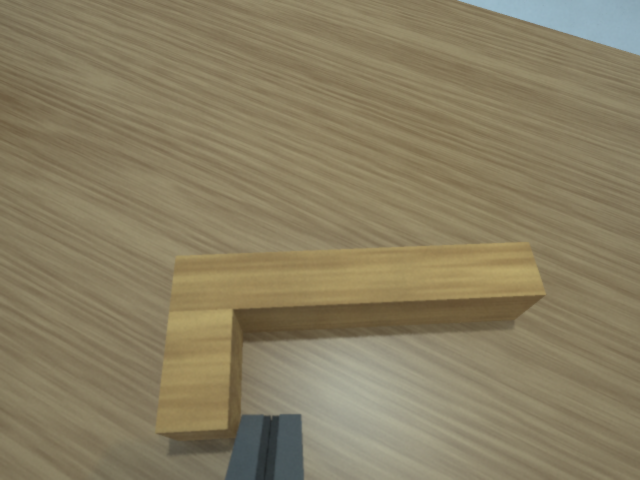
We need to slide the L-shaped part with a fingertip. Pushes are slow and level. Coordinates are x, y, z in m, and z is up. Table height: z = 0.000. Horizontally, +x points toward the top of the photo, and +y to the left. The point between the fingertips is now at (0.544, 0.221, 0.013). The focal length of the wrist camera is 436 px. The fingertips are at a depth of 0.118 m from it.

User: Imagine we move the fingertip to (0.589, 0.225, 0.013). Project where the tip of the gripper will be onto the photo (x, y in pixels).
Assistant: (264, 273)

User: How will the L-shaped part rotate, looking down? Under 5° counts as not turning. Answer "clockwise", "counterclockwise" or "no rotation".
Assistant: clockwise

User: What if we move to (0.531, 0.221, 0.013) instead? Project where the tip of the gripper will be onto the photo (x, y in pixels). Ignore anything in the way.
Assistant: (269, 479)

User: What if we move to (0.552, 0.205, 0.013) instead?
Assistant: (329, 395)
